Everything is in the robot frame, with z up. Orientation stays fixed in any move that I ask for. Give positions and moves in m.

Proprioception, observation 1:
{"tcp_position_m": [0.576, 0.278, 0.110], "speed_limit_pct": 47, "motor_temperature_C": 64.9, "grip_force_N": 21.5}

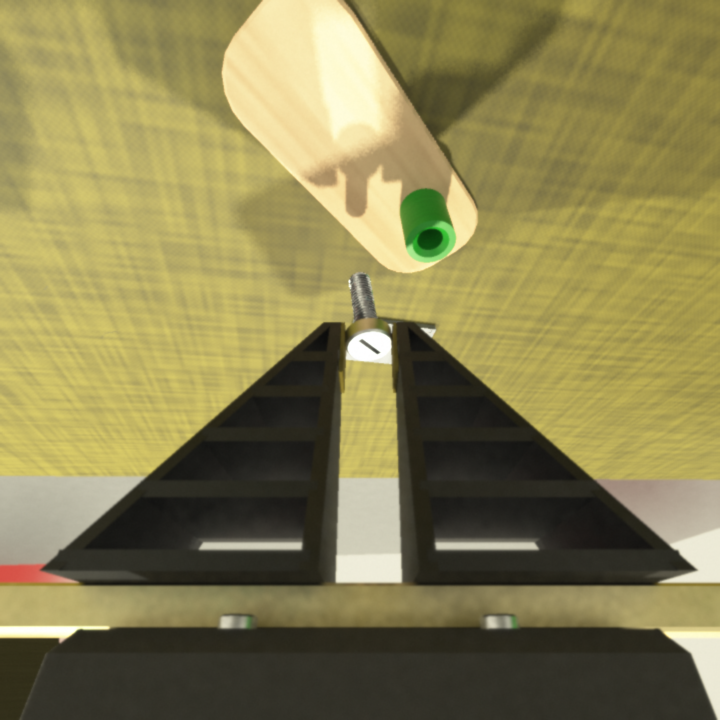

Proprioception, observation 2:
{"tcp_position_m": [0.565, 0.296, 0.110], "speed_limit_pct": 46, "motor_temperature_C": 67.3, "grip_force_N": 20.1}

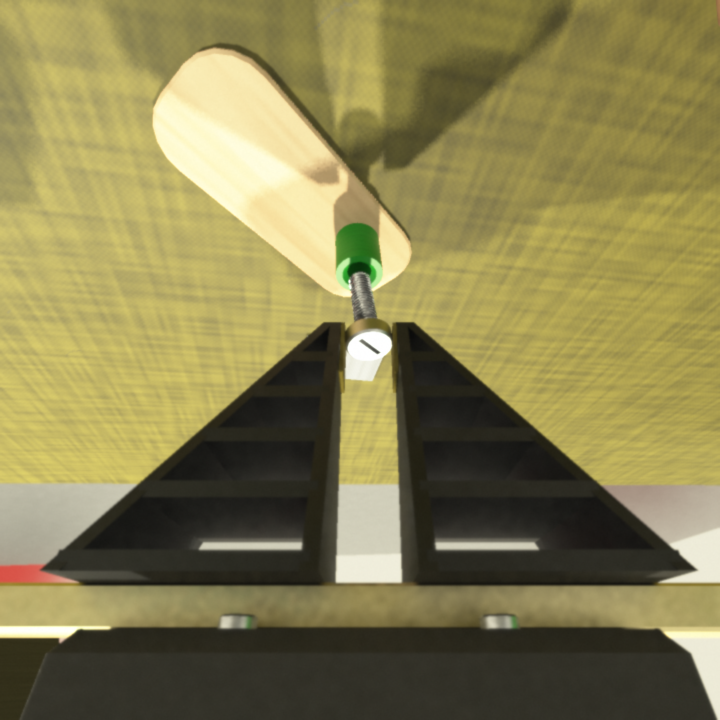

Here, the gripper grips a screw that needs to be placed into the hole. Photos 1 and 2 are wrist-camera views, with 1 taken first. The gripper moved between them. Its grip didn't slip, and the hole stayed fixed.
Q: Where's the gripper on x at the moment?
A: 0.565
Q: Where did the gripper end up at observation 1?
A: [0.576, 0.278, 0.110]
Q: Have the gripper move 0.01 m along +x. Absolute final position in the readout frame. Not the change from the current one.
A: [0.575, 0.296, 0.110]
